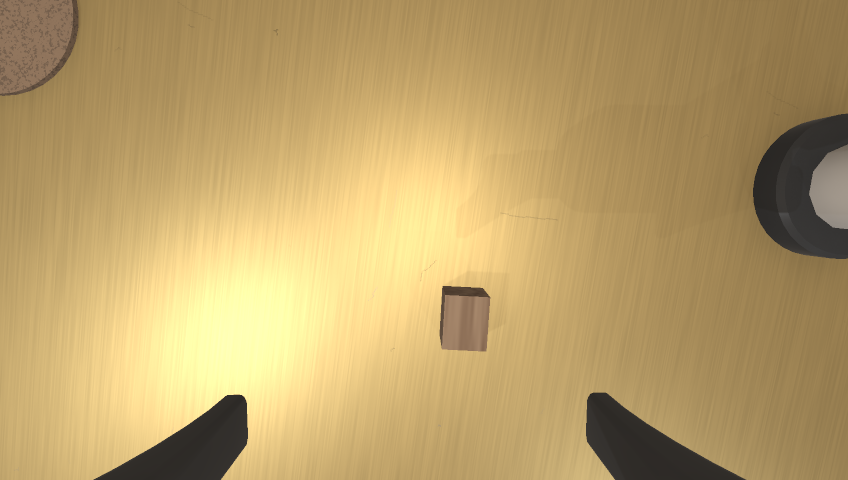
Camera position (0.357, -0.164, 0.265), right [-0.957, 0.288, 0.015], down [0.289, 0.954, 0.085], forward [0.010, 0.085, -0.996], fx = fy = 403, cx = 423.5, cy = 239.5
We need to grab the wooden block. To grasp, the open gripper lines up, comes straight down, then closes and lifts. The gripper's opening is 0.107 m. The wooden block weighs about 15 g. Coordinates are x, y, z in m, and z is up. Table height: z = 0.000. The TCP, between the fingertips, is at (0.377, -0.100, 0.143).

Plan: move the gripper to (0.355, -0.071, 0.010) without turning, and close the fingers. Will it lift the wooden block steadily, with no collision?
Yes

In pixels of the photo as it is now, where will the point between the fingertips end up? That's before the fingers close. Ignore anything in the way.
(462, 343)

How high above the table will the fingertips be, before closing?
0.010 m
